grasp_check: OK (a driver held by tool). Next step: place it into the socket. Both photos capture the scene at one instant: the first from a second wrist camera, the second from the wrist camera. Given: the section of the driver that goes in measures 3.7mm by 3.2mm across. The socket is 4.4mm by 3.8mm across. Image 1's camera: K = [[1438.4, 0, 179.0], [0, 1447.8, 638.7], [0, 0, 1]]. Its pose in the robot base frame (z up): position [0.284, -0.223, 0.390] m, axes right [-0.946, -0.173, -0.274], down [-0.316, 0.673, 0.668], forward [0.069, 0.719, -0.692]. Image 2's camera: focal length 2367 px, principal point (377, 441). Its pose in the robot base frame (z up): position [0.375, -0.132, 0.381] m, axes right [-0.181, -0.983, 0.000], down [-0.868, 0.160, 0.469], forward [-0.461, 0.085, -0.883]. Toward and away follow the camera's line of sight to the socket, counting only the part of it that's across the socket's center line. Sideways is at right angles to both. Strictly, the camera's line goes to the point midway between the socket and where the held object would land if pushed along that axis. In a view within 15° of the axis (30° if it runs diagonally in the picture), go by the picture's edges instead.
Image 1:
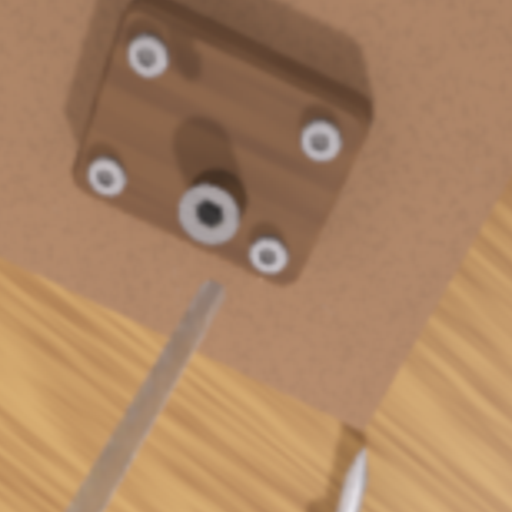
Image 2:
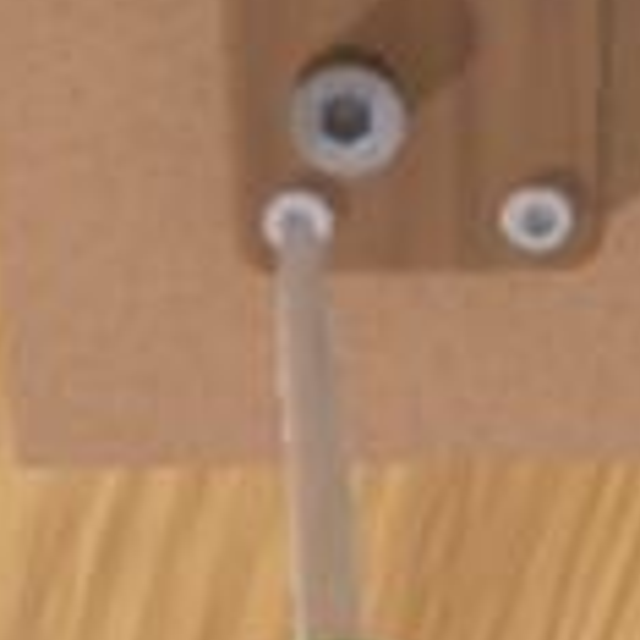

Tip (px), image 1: (213, 291)
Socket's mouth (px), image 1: (208, 215)
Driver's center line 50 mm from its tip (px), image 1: (96, 491)
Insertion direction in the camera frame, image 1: [0.27, -0.67, 0.69]
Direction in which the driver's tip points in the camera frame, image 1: [0.28, -0.62, 0.73]
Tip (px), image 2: (300, 245)
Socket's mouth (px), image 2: (346, 121)
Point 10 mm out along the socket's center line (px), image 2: (345, 170)
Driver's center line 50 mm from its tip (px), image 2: (327, 590)
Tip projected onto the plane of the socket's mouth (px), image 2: (304, 187)
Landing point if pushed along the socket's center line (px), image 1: (233, 251)
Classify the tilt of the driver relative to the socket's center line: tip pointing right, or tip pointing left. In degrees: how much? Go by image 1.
Right, 2°
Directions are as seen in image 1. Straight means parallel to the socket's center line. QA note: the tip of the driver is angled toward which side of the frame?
Right
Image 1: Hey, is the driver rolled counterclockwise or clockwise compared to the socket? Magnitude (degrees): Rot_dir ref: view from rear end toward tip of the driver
Unclear from this view: somewhere between 24° clockwise and 4° counterclockwise. A closer look or another angle would help.
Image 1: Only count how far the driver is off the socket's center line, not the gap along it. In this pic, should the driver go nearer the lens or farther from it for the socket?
Nearer
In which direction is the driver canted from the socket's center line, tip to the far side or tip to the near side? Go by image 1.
Far side
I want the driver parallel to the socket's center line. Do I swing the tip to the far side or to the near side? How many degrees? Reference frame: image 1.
Near side, 3°
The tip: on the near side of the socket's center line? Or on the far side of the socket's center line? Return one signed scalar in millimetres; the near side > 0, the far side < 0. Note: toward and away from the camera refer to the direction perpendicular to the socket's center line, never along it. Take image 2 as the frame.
-5.5
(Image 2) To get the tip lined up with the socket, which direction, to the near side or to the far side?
Near side
